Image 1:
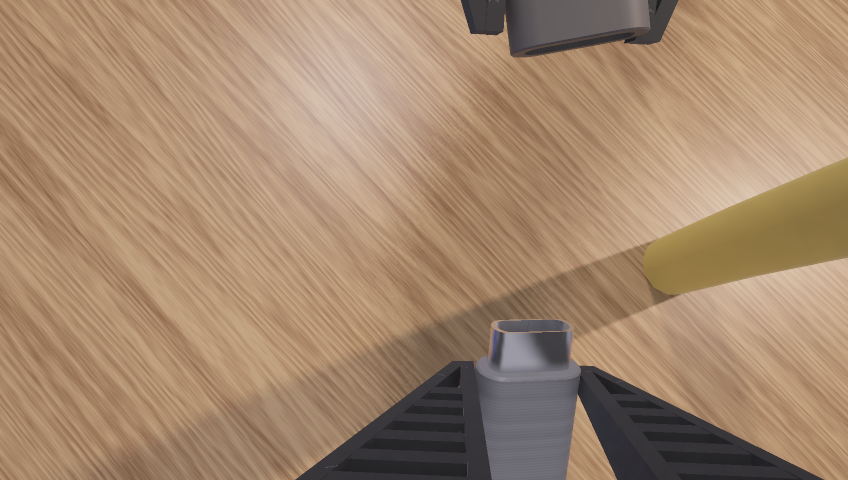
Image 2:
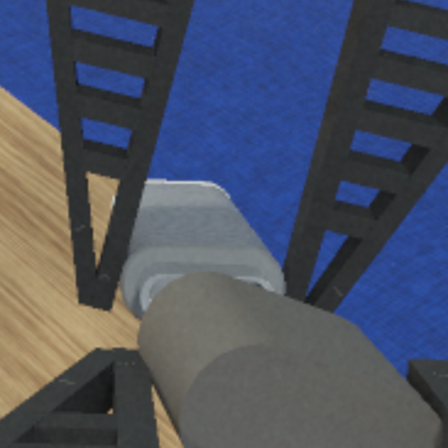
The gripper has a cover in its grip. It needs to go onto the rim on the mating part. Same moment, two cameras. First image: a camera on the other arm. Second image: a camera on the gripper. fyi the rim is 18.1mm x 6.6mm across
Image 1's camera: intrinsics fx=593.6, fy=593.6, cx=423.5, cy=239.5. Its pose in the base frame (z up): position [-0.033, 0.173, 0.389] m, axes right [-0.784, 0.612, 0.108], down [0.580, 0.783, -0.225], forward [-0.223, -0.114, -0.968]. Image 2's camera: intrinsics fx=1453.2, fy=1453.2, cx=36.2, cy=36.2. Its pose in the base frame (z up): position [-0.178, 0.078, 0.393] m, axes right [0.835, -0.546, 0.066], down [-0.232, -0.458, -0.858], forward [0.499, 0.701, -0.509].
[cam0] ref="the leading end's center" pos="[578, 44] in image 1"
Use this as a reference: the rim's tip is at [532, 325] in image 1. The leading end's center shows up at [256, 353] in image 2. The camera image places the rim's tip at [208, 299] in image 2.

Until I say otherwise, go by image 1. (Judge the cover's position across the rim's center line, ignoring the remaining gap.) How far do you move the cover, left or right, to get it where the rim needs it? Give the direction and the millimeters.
2.6 mm left

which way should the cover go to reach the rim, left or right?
left

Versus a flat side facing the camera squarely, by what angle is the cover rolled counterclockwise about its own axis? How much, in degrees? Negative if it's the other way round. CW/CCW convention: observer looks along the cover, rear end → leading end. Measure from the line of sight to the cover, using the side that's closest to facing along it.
4

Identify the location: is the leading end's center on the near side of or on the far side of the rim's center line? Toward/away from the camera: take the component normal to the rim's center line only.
Near side

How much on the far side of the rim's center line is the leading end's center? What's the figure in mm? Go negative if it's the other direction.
-5.7

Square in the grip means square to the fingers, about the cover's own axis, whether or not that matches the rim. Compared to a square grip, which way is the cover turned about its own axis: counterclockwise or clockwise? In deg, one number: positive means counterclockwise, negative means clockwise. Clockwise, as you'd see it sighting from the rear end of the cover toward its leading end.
-22

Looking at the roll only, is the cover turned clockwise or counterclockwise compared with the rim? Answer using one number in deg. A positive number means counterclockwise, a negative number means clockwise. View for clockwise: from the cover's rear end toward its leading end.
-21

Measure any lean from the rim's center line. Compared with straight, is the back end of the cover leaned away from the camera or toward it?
Away from the camera
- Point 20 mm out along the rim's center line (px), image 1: [542, 235]
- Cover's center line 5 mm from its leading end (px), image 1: [575, 15]
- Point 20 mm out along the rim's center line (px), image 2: [221, 332]
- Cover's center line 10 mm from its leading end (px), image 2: [287, 398]
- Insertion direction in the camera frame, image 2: [0.04, -0.02, 1.00]
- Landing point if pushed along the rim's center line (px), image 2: [207, 253]
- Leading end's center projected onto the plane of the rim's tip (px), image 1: [544, 338]

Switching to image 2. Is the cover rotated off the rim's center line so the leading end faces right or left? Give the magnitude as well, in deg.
10 degrees left
